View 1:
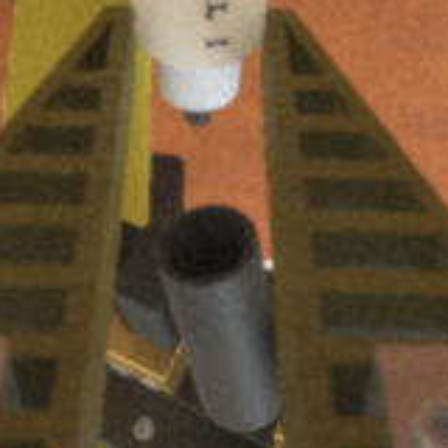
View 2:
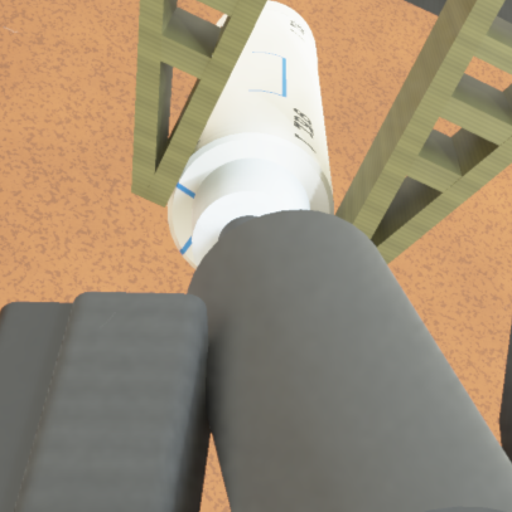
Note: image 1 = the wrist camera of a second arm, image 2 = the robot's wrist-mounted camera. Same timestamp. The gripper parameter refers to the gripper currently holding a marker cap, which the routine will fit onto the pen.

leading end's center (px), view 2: (289, 304)
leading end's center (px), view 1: (205, 242)
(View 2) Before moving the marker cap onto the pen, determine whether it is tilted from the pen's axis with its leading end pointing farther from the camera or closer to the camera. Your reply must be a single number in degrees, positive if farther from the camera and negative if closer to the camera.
-3
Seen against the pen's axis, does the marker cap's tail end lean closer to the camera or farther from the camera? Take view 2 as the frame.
farther
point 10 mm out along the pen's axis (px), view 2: (245, 305)
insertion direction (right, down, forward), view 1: [0.00, -0.82, -0.58]
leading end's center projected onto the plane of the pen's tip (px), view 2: (287, 219)
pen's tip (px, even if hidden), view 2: (247, 268)
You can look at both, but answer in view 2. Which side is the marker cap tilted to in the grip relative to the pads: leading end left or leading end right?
left
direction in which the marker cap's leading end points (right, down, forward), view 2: [-0.27, -0.33, 0.90]
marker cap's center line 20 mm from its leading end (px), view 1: (224, 314)
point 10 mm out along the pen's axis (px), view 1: (198, 161)
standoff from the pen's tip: 22.7 mm
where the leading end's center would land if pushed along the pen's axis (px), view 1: (207, 146)
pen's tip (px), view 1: (198, 118)
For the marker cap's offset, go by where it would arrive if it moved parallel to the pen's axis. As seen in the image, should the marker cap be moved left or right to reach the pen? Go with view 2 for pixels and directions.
Left
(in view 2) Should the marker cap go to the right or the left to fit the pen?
It should go to the left.
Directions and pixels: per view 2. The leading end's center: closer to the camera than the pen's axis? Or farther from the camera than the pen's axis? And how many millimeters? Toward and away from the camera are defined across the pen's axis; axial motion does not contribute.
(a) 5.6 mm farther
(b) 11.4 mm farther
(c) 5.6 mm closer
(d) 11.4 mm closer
c
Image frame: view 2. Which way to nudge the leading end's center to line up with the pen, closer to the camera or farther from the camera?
farther
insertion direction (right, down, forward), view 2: [-0.10, -0.28, 0.96]
